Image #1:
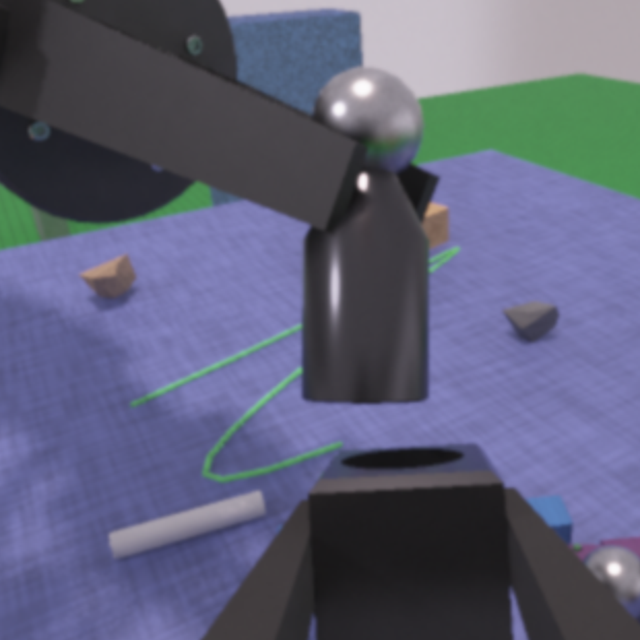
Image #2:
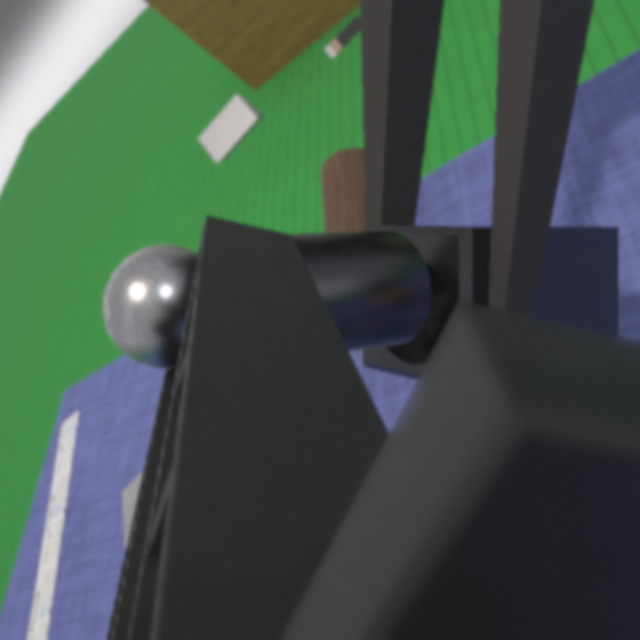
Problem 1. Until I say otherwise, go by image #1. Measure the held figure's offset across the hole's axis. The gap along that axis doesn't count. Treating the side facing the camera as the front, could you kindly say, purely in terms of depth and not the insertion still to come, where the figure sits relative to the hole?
In front of it
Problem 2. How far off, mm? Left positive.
7 mm
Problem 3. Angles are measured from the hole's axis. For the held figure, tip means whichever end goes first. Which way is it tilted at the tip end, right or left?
left
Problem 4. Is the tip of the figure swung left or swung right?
It's swung left.
